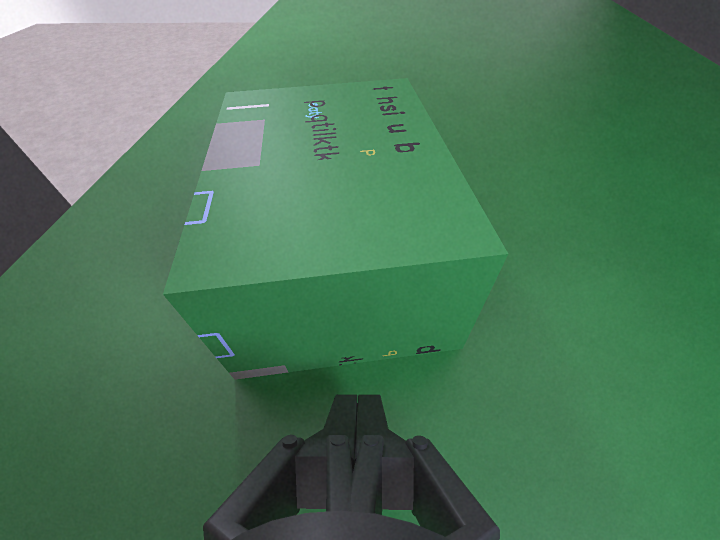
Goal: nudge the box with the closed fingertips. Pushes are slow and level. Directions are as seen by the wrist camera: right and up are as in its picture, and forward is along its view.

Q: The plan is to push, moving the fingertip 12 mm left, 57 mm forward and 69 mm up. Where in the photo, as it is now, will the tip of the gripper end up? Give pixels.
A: (338, 255)

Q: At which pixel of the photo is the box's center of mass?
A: (332, 208)

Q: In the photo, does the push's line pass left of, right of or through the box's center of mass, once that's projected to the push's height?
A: Through it

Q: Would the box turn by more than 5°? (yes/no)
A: no

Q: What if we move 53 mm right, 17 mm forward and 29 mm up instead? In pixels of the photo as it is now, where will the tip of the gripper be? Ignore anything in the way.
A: (471, 335)

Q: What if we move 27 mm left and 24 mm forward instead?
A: (303, 392)

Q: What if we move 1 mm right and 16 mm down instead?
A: (360, 452)

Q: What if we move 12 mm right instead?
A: (387, 414)

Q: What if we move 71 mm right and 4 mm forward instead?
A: (523, 410)

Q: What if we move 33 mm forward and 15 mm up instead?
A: (358, 356)
